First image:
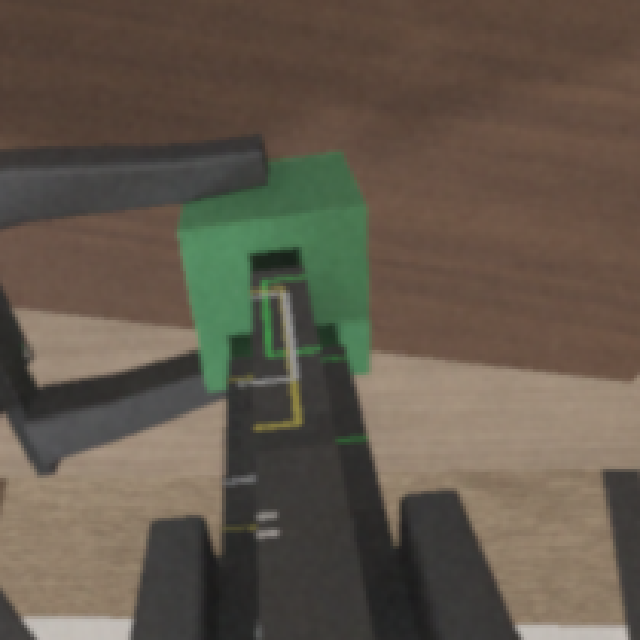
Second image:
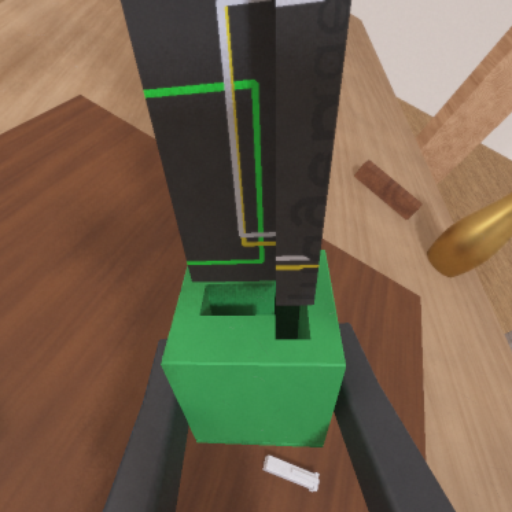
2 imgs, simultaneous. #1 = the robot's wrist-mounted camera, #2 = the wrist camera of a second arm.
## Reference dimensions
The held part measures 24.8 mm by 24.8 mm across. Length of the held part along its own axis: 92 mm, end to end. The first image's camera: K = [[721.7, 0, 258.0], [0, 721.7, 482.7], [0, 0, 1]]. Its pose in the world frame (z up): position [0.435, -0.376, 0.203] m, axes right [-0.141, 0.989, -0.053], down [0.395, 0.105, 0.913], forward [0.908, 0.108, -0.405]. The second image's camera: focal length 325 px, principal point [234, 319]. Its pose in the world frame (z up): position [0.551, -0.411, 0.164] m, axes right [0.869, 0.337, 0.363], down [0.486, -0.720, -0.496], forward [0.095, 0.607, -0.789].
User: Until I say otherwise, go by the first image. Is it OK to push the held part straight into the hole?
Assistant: Yes. It's lined up and straight, so push it straight in.
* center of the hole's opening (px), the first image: [280, 307]
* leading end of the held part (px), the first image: [283, 328]
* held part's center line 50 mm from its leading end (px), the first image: [299, 478]
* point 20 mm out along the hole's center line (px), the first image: [285, 351]
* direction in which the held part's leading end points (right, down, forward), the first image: [-0.02, -0.61, 0.79]
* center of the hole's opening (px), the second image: [253, 298]
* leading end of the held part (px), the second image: [251, 265]
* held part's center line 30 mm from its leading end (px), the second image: [240, 108]
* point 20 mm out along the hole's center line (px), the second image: [248, 226]
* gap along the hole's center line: 10.2 mm
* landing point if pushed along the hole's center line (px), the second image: [253, 298]
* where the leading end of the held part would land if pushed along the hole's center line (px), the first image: [281, 307]
